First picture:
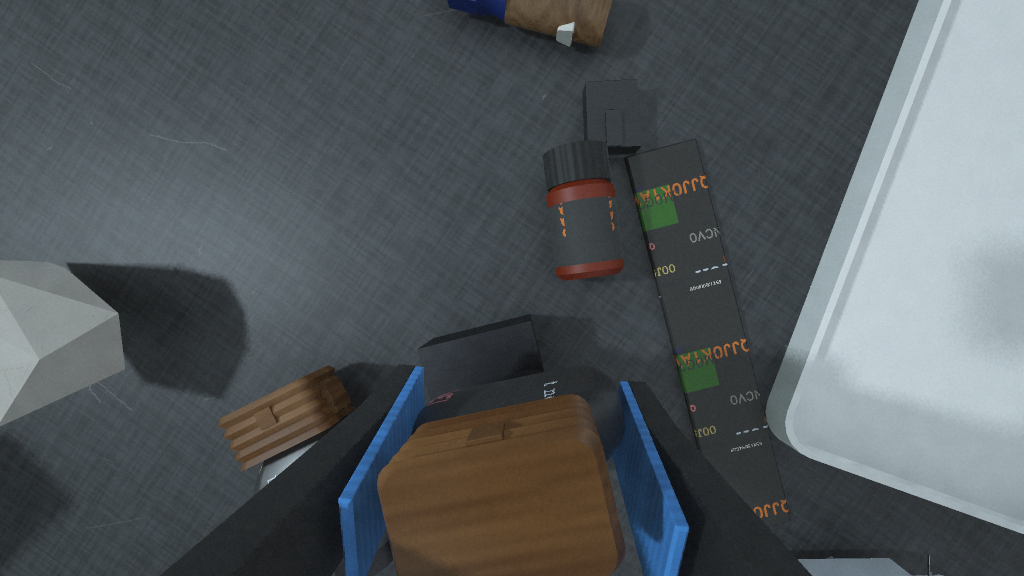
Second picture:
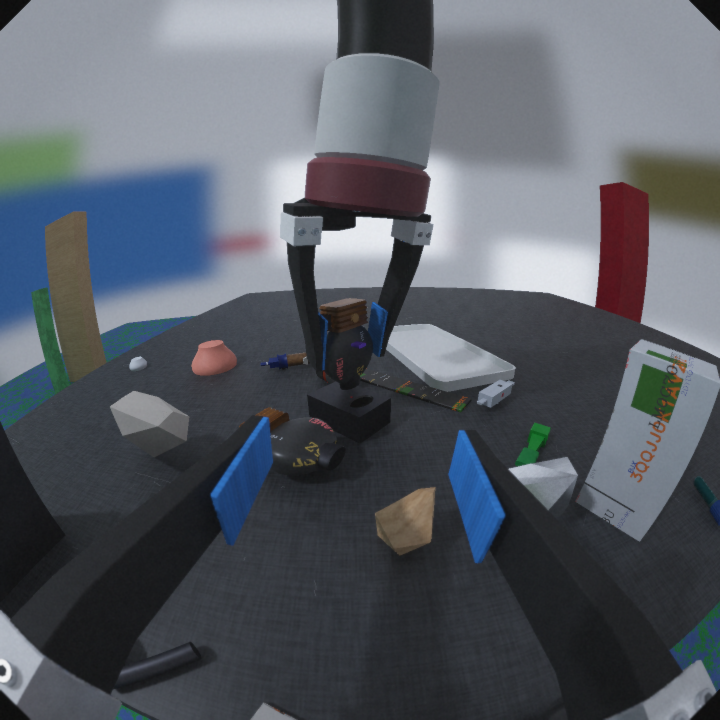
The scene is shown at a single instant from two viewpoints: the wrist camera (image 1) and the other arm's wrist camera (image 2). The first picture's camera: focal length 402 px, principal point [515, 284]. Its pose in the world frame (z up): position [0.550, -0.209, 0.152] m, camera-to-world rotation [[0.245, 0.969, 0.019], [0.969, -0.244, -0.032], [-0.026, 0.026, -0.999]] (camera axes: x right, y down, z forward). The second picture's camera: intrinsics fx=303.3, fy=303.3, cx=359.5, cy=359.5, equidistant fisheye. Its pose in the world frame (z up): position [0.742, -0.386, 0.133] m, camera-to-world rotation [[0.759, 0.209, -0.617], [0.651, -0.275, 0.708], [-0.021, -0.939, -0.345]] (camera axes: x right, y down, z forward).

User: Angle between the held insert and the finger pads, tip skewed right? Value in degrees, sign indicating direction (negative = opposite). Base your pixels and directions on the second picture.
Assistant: 3

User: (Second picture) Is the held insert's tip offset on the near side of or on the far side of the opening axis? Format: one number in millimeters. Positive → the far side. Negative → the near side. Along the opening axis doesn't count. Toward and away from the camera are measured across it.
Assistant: 23.2

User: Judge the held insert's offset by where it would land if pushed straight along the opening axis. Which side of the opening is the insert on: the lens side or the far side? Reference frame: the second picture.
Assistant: the far side

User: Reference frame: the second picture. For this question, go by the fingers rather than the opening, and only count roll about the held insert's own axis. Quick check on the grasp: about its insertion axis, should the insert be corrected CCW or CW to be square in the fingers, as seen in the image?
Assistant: CW

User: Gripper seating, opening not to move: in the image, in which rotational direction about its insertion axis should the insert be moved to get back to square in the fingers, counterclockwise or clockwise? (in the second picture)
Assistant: Clockwise

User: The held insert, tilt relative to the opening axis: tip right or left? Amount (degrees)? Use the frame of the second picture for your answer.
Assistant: 3° right

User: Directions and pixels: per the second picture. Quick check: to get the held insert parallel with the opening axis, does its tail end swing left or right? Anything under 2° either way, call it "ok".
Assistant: Right

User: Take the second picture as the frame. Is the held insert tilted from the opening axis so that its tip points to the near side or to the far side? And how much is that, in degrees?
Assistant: 1° to the far side

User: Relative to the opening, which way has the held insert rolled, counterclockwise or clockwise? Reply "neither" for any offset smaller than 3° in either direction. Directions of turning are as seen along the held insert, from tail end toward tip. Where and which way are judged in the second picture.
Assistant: neither
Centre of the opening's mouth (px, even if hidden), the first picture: [506, 459]
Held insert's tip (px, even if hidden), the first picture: [524, 389]
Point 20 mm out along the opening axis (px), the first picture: [502, 493]
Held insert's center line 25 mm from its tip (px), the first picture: [518, 416]
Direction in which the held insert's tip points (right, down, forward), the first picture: [0.08, -0.02, 1.00]
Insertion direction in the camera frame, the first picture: [0.03, -0.03, 1.00]
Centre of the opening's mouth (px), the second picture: [361, 401]
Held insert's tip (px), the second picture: [350, 385]
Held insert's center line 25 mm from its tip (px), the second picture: [348, 357]
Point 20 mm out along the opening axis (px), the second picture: [360, 377]
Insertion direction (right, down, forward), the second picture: [0.02, 0.94, 0.34]
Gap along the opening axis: 3.1 mm
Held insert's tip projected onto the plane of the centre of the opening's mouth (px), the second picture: [350, 388]
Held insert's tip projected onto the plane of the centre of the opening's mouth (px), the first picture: [524, 386]
